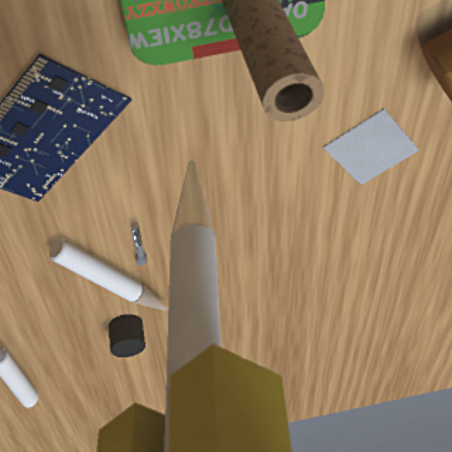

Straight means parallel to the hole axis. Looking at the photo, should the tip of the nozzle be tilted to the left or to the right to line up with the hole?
To the left.

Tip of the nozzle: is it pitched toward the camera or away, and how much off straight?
Away, 8.9°

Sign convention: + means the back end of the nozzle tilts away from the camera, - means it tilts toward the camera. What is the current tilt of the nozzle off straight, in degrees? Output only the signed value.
-8.9

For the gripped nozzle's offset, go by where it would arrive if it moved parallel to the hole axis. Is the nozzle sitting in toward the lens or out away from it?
out

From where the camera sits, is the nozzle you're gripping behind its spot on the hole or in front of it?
Behind

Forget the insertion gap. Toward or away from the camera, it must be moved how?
Toward the camera

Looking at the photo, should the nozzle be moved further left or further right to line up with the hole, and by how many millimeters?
Further right, 33.1 mm
